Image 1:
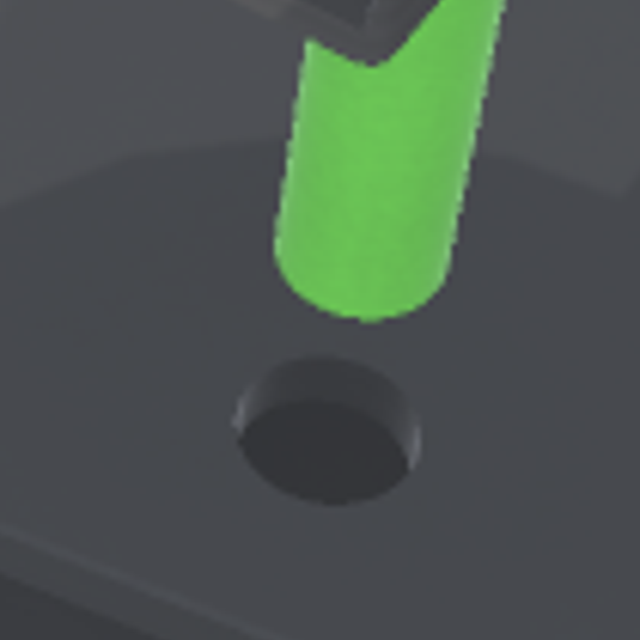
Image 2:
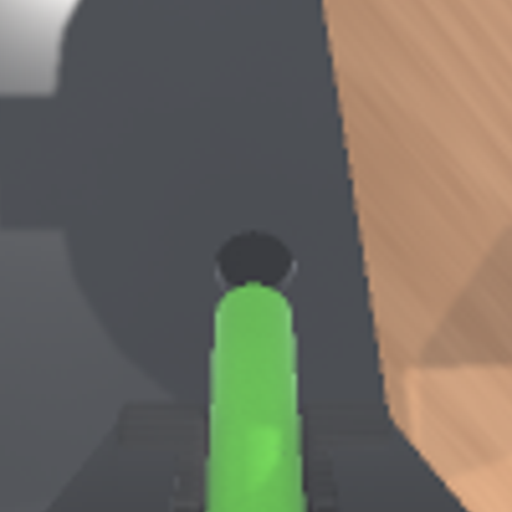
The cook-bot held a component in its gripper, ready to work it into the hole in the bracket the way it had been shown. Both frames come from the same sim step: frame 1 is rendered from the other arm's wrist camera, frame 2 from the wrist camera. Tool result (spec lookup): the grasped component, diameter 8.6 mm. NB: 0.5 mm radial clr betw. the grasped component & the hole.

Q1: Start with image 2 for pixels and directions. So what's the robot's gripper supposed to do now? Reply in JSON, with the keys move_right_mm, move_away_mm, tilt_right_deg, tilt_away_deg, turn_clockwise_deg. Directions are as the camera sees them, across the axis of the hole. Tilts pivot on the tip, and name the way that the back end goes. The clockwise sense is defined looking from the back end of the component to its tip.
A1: {"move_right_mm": 0.1, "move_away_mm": 0.0, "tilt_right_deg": 0, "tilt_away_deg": 0, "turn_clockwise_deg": 0}
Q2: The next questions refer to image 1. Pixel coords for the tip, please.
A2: [361, 250]
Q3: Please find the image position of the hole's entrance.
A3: [328, 429]
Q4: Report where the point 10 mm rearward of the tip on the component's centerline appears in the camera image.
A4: [385, 118]
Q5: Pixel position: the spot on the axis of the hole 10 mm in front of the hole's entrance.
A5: [349, 311]
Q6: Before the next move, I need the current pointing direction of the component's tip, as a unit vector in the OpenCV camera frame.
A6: [-0.05, 0.65, 0.75]
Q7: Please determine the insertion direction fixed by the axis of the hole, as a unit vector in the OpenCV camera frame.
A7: [-0.04, 0.65, 0.76]
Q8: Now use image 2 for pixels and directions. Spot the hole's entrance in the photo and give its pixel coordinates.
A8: [254, 268]
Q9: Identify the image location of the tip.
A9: [253, 319]
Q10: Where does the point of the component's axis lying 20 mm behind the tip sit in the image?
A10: [254, 404]
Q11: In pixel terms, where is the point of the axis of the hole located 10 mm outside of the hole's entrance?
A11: [254, 302]
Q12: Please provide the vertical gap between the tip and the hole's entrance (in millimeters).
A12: 15 mm
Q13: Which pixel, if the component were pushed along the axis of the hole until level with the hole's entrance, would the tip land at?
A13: [253, 268]
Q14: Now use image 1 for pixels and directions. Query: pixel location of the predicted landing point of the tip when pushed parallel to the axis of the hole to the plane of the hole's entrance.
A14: [329, 428]
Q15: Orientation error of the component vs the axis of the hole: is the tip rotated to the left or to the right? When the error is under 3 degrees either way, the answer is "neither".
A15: neither
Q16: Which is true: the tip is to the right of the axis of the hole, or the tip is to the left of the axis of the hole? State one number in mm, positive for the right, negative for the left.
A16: 0
